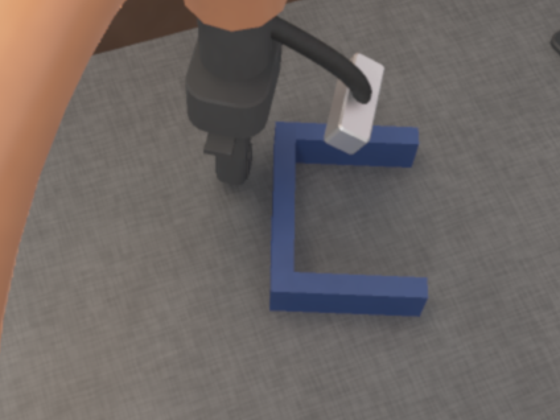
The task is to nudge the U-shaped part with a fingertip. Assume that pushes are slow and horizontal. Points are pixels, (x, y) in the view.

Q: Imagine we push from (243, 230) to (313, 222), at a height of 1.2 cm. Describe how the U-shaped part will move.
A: It slides along with almost no turn.
